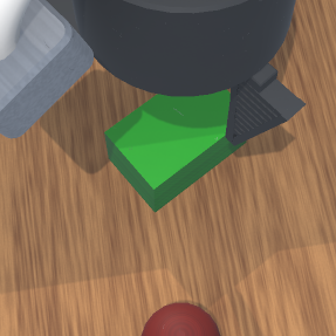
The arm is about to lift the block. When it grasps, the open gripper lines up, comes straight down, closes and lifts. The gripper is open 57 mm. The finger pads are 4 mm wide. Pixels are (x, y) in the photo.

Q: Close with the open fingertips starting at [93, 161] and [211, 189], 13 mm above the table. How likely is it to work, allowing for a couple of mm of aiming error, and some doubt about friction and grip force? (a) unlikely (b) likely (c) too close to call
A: a
